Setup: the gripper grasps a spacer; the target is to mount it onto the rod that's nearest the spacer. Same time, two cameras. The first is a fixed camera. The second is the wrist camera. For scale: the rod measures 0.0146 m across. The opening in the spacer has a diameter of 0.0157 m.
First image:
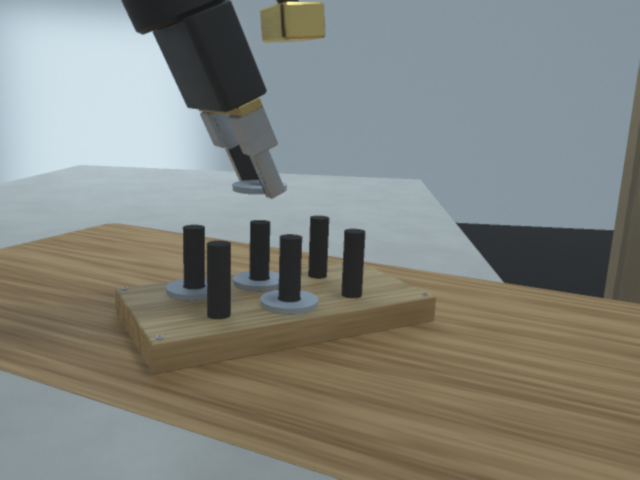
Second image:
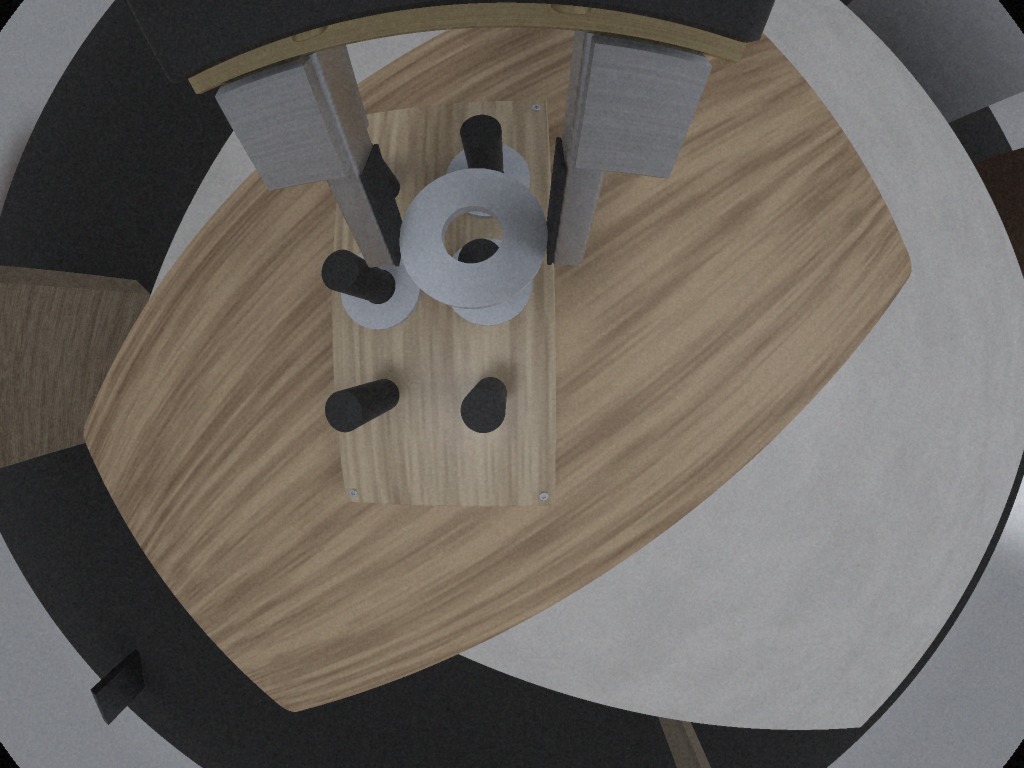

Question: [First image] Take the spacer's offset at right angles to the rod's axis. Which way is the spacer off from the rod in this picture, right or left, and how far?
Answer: Left, 0.7 mm
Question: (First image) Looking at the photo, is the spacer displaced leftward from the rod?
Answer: Yes
